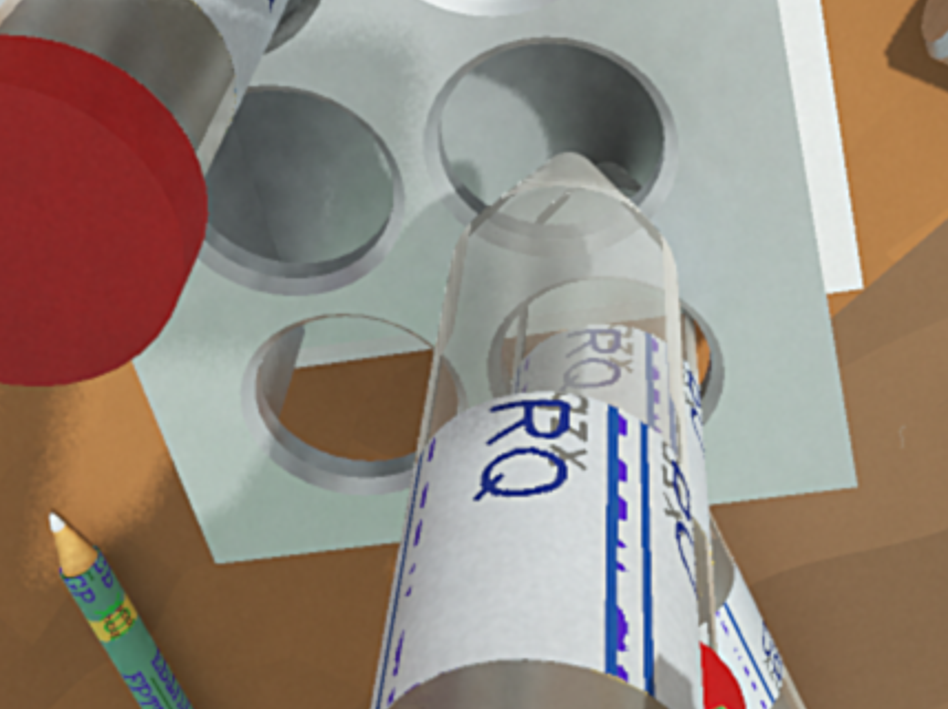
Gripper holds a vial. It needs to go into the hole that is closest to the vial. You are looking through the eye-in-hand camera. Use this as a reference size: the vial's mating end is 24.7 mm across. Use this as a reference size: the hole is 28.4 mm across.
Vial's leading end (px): (569, 174)
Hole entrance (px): (550, 151)
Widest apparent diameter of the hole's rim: 229 px
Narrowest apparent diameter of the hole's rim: 196 px
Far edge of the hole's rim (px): (544, 246)
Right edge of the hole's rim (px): (664, 159)
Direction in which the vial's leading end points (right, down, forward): [0.07, -0.44, 0.90]
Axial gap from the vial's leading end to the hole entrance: 4.6 mm
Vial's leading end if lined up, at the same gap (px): (548, 170)
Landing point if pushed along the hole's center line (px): (570, 154)
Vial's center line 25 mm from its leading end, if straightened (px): (561, 298)
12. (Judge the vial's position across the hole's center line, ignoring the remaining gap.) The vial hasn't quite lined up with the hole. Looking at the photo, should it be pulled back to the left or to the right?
It should be pulled back to the left.
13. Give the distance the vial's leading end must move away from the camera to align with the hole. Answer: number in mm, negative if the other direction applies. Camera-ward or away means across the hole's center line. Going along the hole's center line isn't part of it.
-0.3
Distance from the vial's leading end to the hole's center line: 2.5 mm
